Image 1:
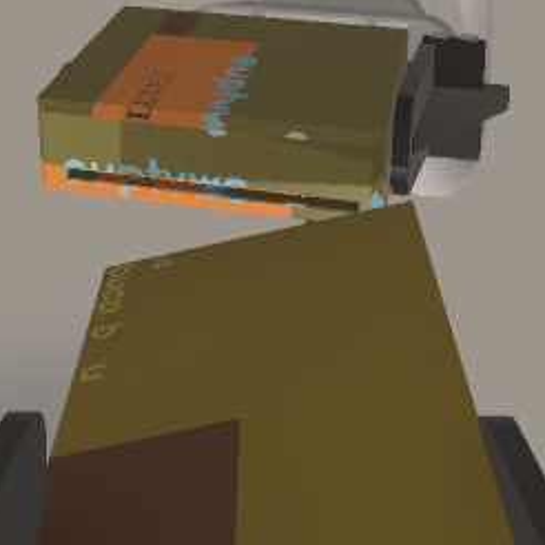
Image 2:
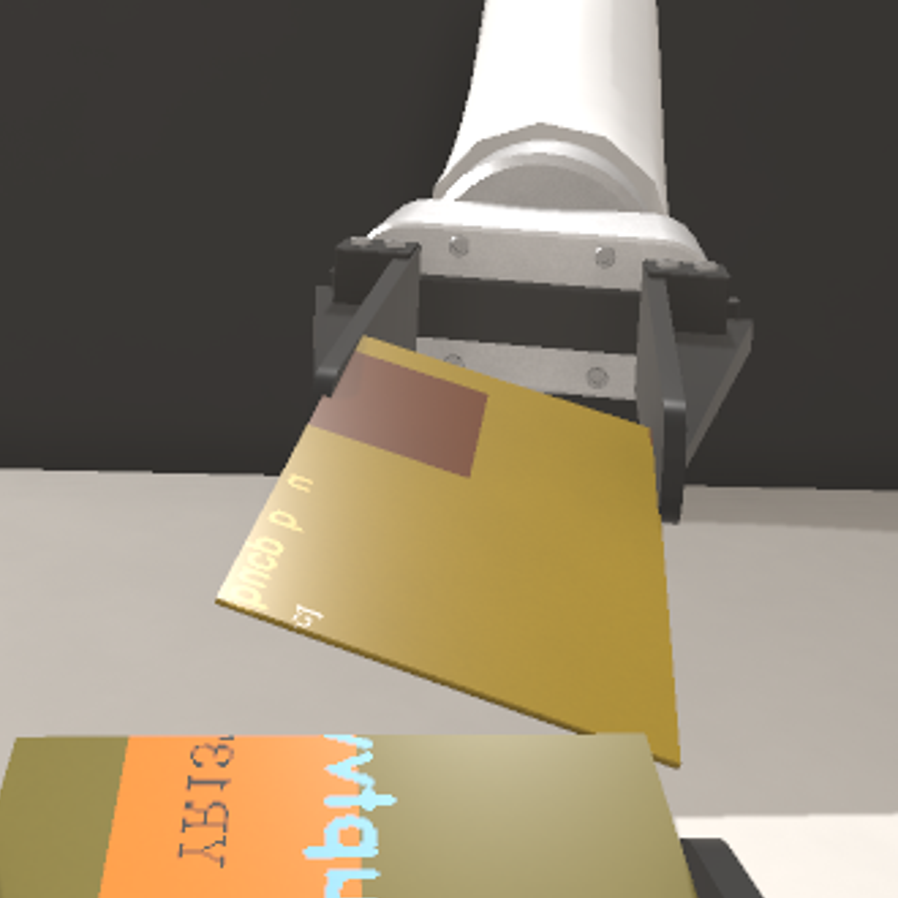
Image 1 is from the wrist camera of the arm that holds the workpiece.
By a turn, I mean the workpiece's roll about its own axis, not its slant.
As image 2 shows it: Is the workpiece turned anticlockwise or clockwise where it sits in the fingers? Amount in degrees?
clockwise, 14 degrees
